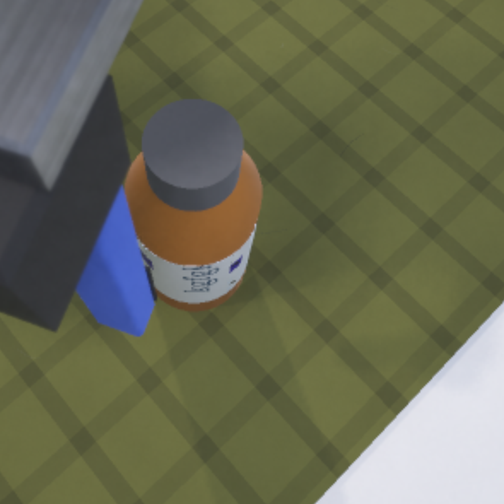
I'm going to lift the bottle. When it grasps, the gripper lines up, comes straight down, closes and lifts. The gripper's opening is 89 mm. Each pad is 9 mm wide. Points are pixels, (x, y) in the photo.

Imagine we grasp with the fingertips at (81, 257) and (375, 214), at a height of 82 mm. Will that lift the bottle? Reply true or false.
false
